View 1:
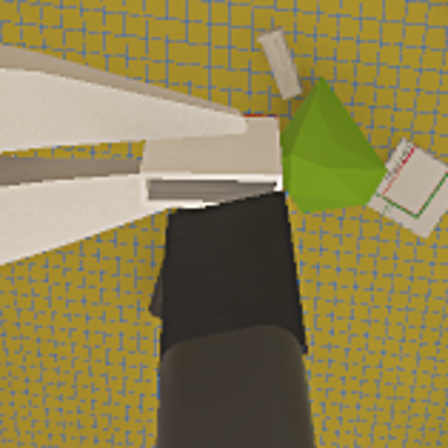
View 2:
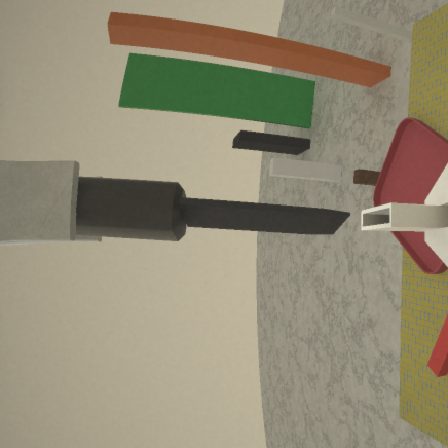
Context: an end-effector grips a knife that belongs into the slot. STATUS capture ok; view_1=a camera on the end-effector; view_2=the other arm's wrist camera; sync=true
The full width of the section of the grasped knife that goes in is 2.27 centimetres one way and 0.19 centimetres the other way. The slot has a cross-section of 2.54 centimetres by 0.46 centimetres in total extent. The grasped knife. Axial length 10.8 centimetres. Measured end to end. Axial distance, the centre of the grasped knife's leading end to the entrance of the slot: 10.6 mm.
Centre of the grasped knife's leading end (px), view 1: (226, 204)
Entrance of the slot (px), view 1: (211, 191)
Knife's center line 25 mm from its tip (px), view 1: (229, 274)
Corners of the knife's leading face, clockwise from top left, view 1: (168, 214), (284, 189), (285, 194), (169, 218)
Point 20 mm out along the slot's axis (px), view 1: (209, 237)
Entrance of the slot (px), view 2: (374, 217)
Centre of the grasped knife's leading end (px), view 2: (340, 224)
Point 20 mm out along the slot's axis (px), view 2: (314, 216)
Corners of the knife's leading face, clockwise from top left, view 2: (350, 212), (350, 215), (333, 234), (333, 232)
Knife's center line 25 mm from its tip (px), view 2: (263, 218)
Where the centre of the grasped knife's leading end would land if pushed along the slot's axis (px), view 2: (371, 225)
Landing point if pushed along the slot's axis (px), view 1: (227, 180)
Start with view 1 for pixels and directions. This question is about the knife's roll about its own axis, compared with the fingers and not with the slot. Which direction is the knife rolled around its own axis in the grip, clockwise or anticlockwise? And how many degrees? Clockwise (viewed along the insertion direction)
13° anticlockwise
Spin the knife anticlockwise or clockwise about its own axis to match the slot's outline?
Clockwise
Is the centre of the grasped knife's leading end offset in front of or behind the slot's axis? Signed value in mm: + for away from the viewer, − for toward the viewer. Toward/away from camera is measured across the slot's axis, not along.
-2.3
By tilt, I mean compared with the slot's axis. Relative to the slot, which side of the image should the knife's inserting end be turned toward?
Right
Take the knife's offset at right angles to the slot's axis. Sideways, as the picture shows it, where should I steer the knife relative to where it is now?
Further left
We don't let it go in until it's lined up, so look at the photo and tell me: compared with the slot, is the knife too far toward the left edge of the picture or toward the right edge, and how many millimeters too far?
Toward the right edge, 3.0 mm
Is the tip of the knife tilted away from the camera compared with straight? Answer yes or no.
no
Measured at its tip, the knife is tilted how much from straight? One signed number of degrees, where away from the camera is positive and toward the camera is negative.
-3°
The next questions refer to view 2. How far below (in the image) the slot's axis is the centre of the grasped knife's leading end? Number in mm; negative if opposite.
2.4
